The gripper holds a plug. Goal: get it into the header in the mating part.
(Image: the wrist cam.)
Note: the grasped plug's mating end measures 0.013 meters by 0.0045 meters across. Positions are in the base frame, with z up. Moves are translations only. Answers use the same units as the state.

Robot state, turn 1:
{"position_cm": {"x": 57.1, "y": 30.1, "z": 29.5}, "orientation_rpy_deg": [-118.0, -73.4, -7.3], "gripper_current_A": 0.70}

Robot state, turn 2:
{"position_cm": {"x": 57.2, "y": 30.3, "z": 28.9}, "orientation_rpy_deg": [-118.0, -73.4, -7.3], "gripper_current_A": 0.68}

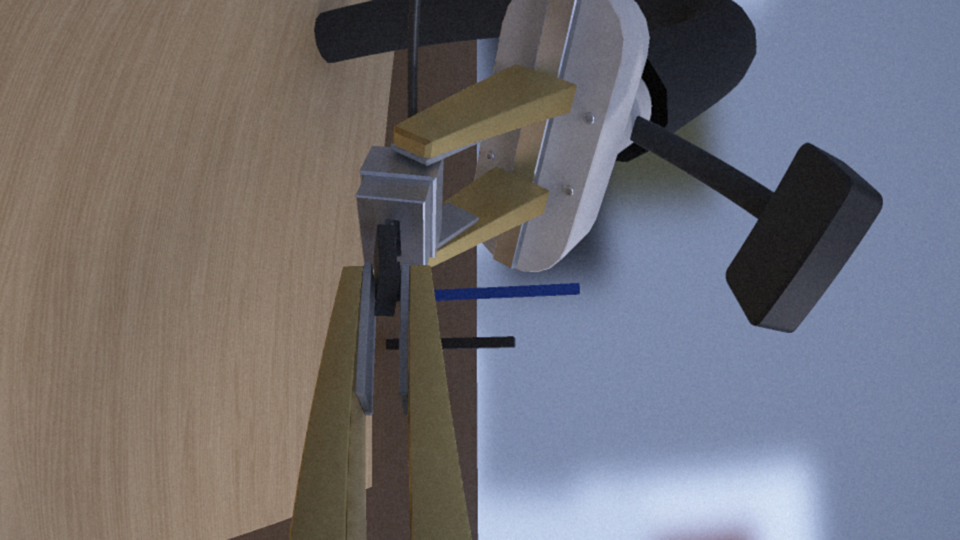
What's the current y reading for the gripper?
30.3 cm
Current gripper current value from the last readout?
0.68 A
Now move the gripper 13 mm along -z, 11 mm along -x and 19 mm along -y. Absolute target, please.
{"x": 56.1, "y": 28.4, "z": 27.6}
